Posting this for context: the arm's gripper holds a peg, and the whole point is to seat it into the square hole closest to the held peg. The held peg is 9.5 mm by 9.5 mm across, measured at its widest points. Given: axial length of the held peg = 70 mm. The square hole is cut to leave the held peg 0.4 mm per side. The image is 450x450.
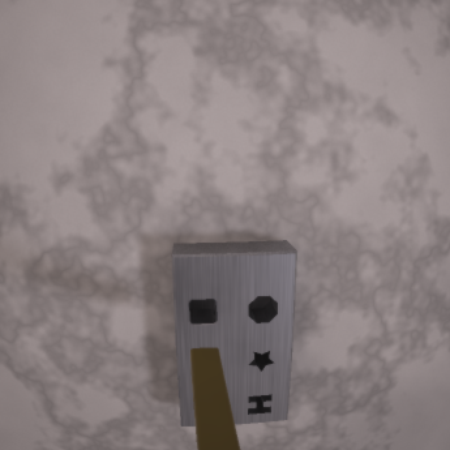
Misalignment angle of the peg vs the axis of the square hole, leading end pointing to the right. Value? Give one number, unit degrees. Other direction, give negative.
-1.5
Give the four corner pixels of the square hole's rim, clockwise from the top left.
(189, 300), (216, 299), (216, 323), (189, 324)
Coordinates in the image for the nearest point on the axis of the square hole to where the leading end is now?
(205, 339)
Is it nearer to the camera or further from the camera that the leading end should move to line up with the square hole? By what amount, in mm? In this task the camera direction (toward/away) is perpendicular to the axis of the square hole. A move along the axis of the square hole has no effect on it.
nearer, 8.1 mm
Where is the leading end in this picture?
(204, 359)
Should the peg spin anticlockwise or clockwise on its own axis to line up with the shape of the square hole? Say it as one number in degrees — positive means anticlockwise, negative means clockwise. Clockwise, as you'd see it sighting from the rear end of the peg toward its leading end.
0.5
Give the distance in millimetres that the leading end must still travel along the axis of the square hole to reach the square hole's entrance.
22.2 mm
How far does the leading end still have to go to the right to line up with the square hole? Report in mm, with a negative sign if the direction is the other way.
0.7
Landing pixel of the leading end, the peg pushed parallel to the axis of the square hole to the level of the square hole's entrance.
(202, 331)
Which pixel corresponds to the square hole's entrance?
(202, 312)
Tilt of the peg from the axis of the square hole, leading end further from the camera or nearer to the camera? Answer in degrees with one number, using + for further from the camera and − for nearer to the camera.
-0.1
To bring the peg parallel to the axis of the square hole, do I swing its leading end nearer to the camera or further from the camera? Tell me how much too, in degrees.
further, 0.1 deg
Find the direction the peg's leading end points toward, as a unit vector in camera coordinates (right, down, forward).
[-0.11, -0.07, 0.99]
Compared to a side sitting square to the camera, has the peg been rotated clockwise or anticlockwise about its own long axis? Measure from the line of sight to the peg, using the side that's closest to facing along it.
clockwise
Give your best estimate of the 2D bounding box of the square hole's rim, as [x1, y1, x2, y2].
[189, 299, 216, 324]
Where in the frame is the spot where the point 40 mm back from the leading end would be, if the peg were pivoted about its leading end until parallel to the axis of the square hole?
(211, 436)
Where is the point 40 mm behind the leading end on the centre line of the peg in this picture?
(215, 436)
